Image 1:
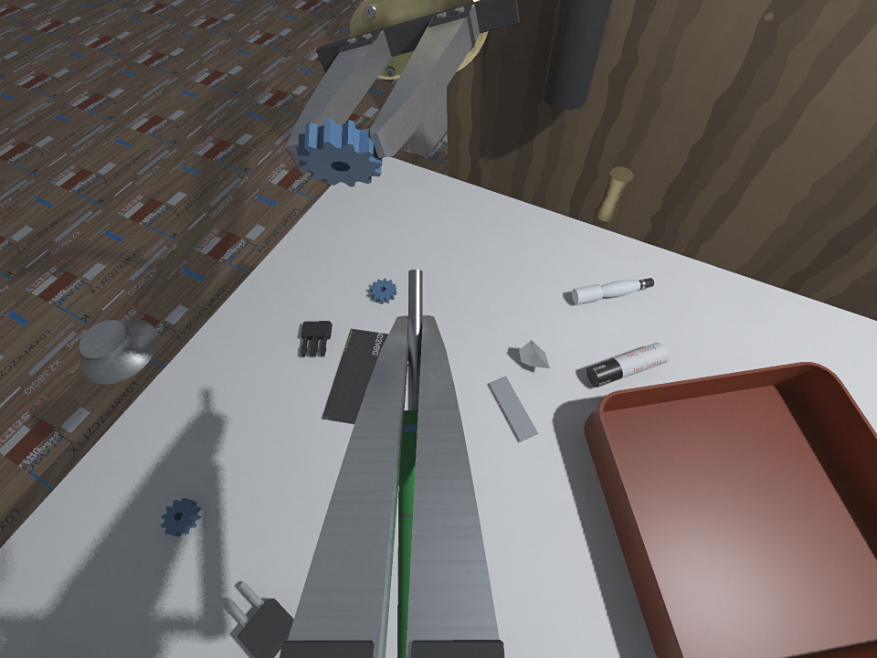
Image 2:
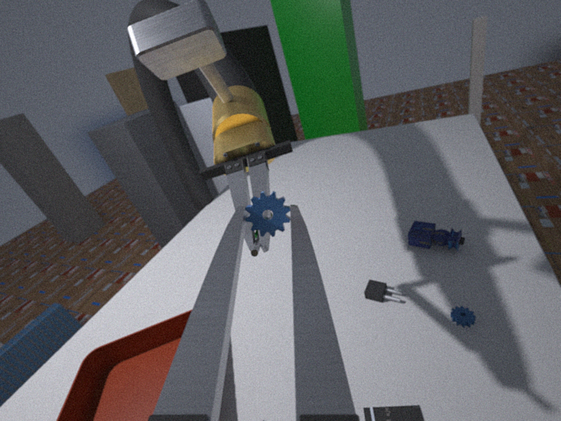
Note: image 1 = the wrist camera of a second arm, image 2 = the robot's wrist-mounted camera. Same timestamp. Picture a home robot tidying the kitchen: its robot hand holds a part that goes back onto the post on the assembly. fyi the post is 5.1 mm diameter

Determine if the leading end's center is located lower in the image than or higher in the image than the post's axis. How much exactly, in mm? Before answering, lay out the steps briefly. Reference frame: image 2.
Leading end at [268, 212], post at [254, 253]
Gap along the axis ≈ 24.8 mm
Pushed straight on, it lands at [271, 205]
Its miss has a component of 47.3 px up in the image
Scale that way ≈ 1.46 px/mm
Offset = 47.3 / 1.46 = 32.4 mm
=> higher, 32.4 mm
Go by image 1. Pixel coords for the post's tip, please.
[415, 271]
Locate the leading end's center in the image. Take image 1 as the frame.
[340, 166]
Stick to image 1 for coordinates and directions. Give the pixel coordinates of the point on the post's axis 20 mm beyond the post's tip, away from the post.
[415, 218]
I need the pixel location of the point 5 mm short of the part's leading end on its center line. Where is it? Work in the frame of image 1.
[341, 151]
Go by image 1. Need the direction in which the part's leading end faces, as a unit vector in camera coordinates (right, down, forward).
[0.01, 0.98, -0.17]
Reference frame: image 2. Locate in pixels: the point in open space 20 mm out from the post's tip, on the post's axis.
[250, 263]
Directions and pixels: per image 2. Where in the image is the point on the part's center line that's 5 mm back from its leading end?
[268, 214]
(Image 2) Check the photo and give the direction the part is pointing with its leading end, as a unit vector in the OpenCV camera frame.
[0.01, -0.16, 0.99]
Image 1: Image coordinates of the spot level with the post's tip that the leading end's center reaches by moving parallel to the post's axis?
[337, 244]
